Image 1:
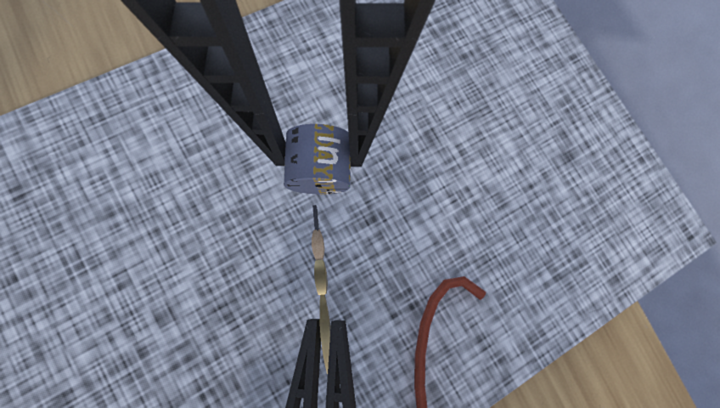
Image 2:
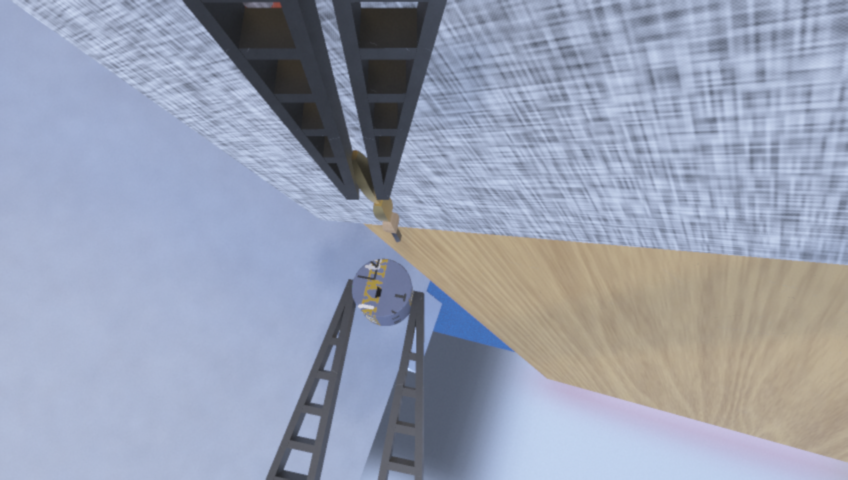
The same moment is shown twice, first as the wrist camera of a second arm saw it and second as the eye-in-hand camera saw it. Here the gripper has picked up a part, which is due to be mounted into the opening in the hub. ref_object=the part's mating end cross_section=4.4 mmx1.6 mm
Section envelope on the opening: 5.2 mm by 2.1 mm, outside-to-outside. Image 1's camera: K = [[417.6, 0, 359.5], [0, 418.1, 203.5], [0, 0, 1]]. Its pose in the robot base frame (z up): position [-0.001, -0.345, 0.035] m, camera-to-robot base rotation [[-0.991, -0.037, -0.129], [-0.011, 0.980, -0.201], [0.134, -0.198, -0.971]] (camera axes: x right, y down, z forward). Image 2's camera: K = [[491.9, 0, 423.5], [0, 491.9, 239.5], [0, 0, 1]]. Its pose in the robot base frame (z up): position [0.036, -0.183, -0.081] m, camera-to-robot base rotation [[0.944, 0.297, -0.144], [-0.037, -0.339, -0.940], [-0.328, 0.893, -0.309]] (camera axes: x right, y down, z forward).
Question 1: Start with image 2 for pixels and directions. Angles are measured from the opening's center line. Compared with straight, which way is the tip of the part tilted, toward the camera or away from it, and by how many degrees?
Toward the camera, 3°
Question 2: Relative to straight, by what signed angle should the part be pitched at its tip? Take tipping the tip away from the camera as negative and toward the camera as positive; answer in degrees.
-3°
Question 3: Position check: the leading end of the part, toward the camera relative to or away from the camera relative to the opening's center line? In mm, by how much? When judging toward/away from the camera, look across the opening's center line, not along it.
away, 19 mm
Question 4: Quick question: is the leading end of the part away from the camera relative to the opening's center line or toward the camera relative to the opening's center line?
away
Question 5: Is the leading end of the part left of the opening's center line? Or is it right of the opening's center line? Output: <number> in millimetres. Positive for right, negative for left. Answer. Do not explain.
16
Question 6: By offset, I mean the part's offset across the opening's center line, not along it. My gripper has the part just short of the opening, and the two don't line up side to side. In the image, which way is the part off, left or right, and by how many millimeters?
Right, 16 mm
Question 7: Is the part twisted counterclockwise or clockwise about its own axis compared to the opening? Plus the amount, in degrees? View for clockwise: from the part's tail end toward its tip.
clockwise, 1°
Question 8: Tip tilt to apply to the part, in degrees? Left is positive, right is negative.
+6°
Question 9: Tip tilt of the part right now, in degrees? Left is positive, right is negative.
-6°
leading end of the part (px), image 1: x=314, y=205
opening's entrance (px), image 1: x=318, y=185
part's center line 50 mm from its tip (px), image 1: x=325, y=325
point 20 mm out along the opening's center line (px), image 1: x=316, y=238
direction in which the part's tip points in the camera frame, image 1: [-0.11, -0.97, 0.19]
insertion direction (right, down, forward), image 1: [0.01, -0.98, 0.19]
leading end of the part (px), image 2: x=399, y=238
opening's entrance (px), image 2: x=378, y=292
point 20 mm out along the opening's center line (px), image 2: x=372, y=279
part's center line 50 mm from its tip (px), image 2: x=370, y=183
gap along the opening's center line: 3 mm
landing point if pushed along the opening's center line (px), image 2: x=400, y=240
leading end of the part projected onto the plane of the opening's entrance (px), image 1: x=314, y=198
